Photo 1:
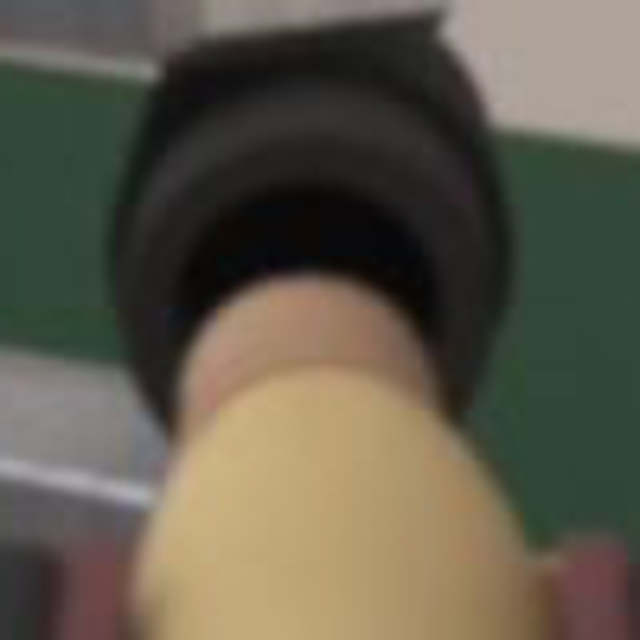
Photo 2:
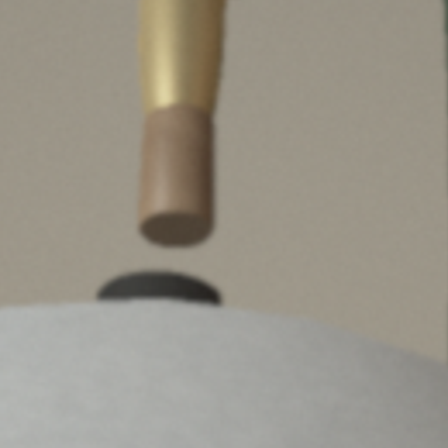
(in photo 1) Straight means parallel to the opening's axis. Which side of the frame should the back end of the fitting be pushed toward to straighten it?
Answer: Left
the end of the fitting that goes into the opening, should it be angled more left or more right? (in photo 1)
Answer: right
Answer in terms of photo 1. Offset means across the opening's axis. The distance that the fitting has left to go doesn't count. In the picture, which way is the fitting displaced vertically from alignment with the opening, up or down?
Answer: Down
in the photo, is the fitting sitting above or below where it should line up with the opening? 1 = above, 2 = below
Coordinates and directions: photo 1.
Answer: 2
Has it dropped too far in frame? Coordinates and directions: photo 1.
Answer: Yes
